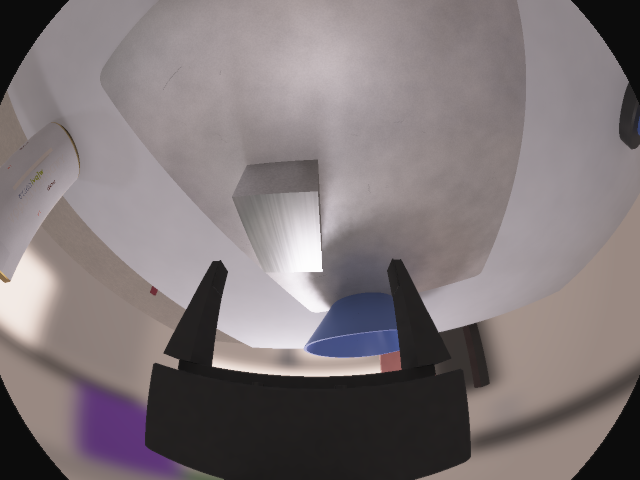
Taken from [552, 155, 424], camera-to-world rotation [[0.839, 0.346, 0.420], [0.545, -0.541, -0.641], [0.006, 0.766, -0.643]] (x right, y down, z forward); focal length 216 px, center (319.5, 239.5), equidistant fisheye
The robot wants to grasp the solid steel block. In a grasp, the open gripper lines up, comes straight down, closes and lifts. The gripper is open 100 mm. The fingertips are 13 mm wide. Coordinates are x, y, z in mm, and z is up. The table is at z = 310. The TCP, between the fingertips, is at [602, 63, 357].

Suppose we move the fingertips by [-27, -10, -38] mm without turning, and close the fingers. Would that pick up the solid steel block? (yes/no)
yes

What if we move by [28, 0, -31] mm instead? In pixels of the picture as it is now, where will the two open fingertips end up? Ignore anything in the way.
[271, 242] and [405, 241]

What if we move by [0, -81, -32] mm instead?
[216, 275] and [316, 276]

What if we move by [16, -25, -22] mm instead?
[244, 262] and [373, 261]

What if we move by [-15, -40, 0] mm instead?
[197, 283] and [330, 286]

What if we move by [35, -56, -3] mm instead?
[251, 304] and [367, 303]

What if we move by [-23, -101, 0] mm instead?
[185, 303] and [281, 310]

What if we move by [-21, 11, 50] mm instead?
[168, 330] and [396, 341]

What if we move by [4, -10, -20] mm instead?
[234, 251] and [377, 249]
